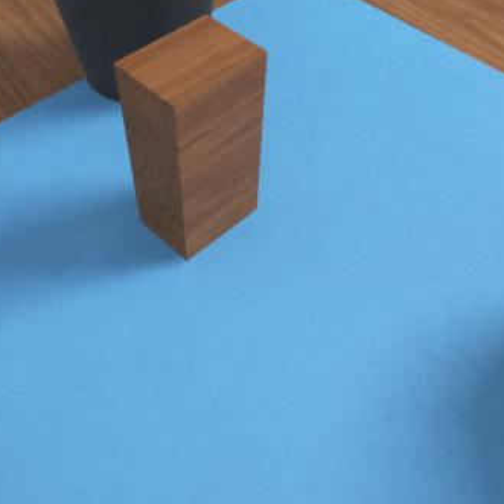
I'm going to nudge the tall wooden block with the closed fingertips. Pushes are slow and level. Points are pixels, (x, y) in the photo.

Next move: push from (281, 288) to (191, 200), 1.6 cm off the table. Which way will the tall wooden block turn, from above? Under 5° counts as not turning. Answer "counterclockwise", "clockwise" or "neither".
clockwise
